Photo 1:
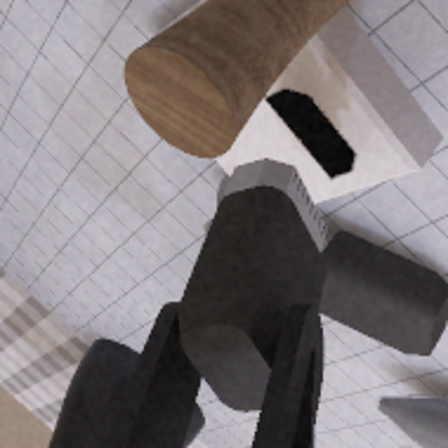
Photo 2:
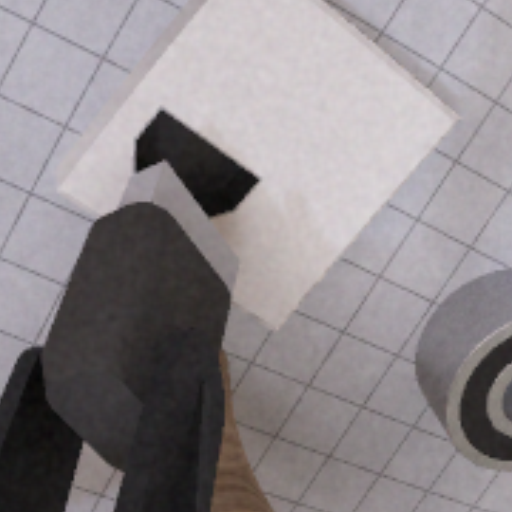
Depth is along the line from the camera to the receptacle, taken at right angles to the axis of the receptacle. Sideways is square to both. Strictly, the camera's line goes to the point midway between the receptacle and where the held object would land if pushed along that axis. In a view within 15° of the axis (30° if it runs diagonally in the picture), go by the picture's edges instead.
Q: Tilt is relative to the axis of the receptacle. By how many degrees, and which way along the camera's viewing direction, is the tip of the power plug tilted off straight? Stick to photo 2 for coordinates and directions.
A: 8.6° toward the camera
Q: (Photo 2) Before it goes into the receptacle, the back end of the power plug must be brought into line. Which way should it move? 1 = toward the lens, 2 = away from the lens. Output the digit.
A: 1
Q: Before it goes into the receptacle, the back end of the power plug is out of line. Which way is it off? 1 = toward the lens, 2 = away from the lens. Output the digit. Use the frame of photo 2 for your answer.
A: 2
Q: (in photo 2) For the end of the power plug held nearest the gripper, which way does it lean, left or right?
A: left
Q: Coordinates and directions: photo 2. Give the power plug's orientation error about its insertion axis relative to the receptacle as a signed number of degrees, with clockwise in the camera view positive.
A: 18.3°
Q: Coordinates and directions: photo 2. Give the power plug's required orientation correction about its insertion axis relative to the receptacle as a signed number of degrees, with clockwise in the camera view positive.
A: -18.3°
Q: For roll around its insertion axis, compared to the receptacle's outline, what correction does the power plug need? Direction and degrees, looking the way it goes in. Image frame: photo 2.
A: Counterclockwise 18.3°
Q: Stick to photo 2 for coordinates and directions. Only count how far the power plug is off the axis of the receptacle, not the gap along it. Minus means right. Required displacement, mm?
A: -5.6 mm
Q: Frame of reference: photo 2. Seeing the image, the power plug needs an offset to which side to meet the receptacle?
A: The right
